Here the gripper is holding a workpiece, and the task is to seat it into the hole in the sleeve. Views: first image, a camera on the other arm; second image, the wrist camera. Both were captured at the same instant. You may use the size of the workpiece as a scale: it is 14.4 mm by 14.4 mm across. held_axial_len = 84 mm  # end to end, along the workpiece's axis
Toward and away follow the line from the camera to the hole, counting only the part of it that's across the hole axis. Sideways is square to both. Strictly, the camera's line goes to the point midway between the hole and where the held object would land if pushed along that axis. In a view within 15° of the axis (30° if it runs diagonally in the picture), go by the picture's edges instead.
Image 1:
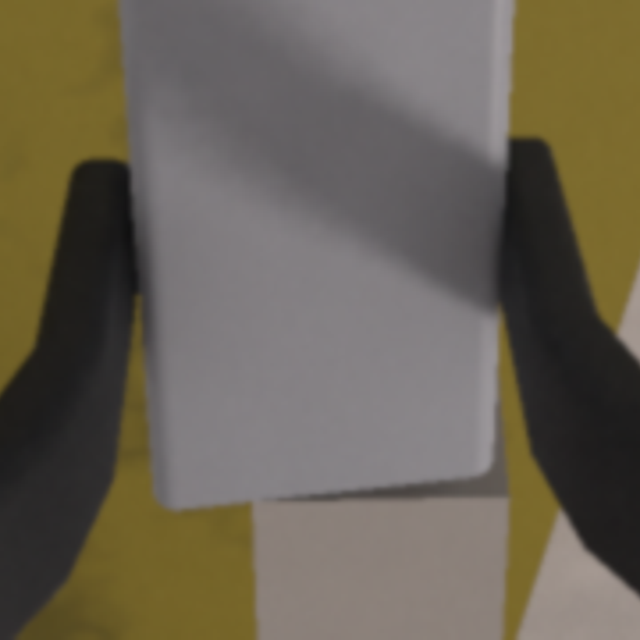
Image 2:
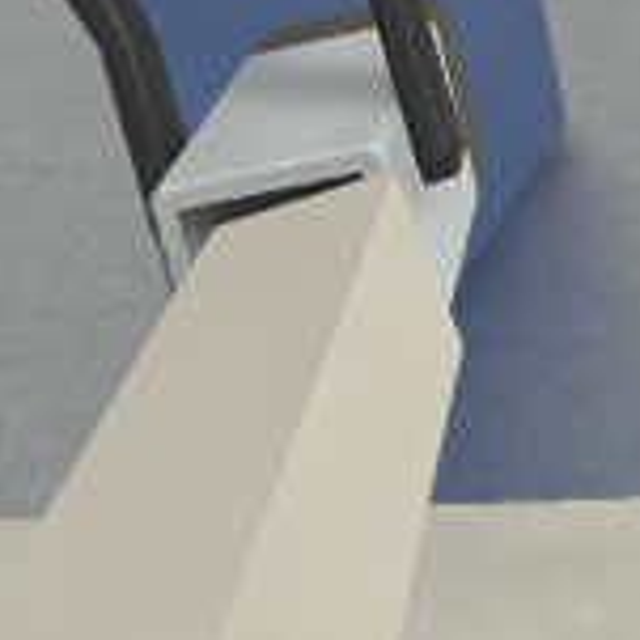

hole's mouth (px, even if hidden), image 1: (311, 366)
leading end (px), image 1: (379, 398)
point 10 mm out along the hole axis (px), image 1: (313, 484)
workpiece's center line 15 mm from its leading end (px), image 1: (378, 568)
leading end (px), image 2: (338, 287)
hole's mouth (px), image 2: (292, 282)
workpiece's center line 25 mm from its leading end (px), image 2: (286, 417)
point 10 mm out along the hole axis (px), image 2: (271, 328)
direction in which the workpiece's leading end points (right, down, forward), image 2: [0.17, -0.26, 0.95]
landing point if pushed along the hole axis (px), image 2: (343, 272)
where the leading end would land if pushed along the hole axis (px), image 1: (379, 358)

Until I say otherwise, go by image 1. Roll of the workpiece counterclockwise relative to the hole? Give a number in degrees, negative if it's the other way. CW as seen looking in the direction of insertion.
6

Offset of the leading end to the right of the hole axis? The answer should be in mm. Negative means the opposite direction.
4.0

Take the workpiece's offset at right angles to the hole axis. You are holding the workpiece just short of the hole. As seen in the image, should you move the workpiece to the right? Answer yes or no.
No
